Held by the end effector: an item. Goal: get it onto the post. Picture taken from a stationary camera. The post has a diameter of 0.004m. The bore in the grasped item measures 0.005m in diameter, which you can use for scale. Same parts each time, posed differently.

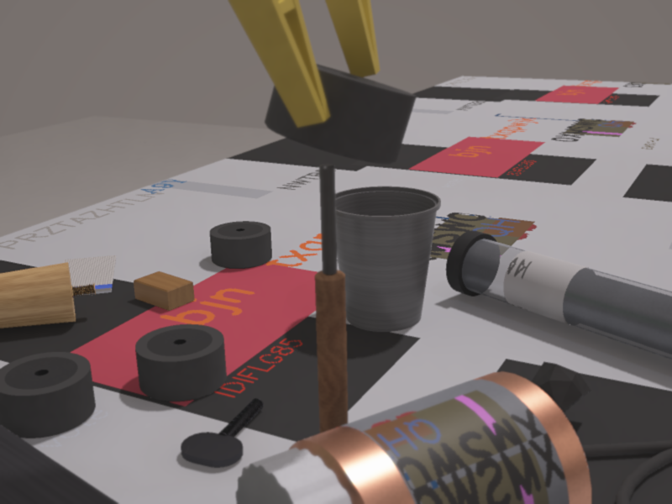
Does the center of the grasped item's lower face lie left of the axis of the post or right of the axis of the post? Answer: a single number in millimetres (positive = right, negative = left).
+0.9

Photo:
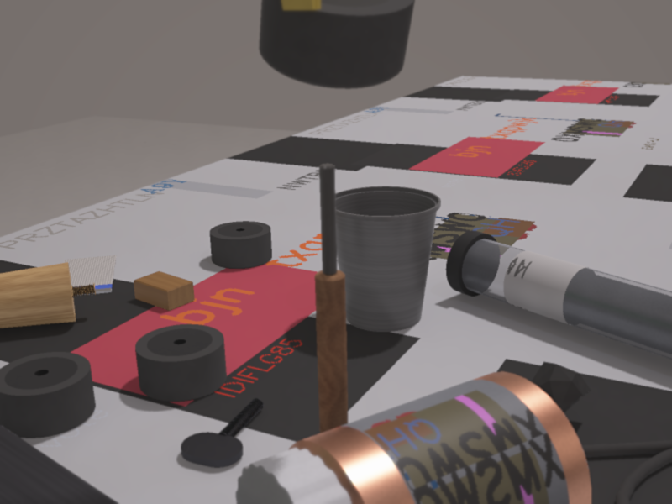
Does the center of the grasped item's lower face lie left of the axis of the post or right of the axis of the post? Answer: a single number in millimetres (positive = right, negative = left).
+1.8

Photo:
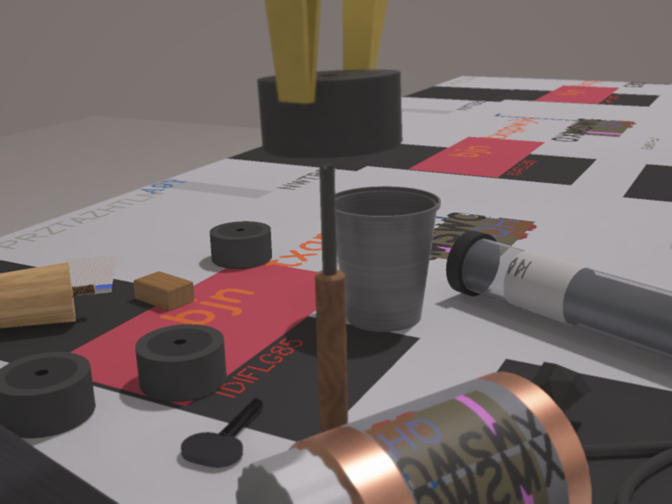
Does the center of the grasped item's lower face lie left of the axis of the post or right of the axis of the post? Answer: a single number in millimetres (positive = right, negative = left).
+1.6

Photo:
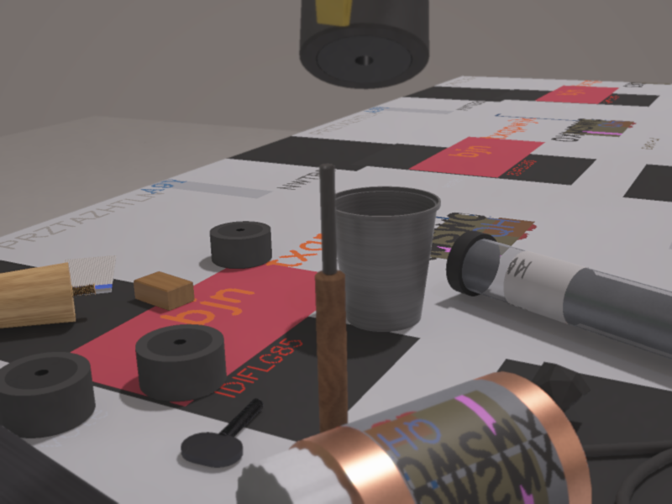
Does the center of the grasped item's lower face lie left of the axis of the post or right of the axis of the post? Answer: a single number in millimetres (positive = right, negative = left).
+10.2

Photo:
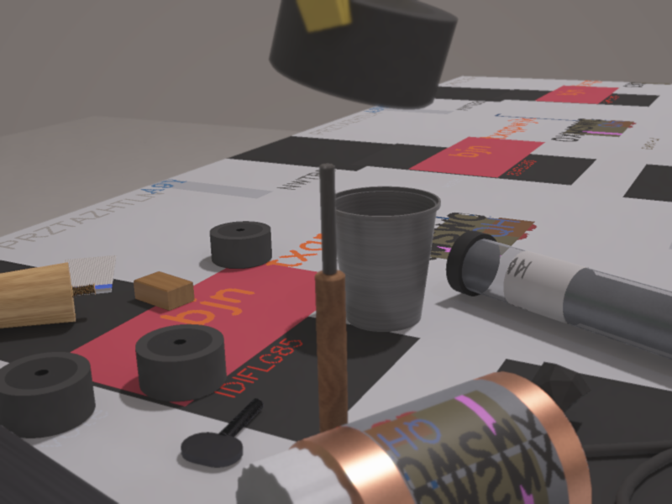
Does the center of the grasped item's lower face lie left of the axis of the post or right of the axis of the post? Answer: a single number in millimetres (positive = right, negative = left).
+5.9

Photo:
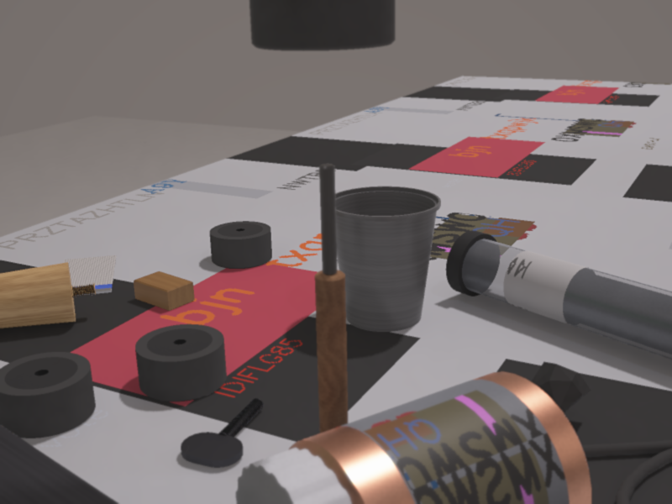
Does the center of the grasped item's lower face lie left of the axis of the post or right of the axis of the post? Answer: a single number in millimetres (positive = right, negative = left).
0.0

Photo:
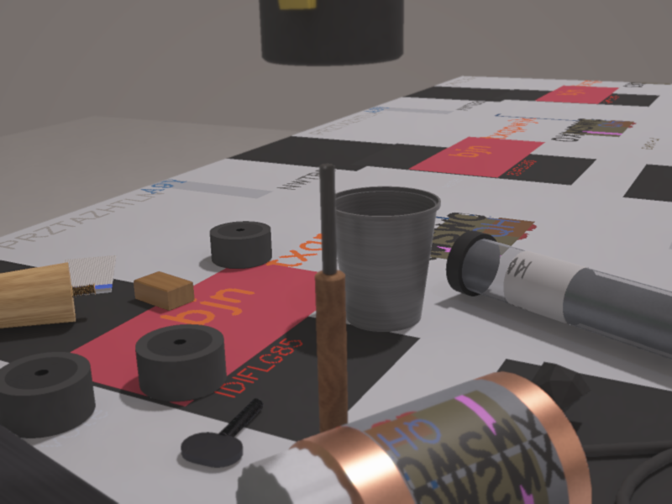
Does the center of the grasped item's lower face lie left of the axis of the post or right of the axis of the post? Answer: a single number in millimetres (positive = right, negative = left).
+2.2

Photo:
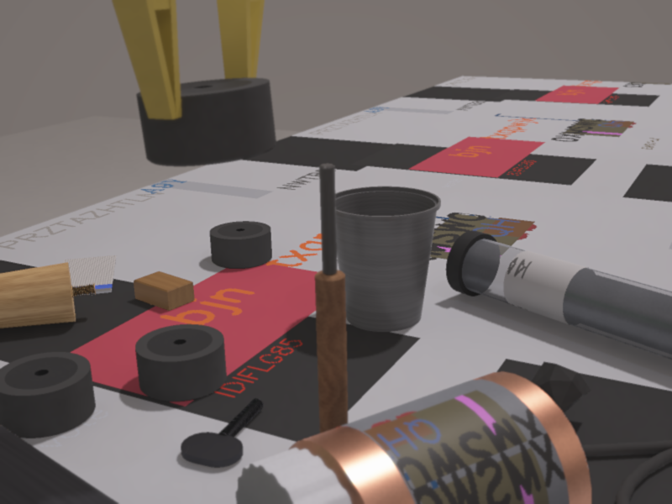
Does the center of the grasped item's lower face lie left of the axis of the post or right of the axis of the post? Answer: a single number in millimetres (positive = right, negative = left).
-29.7
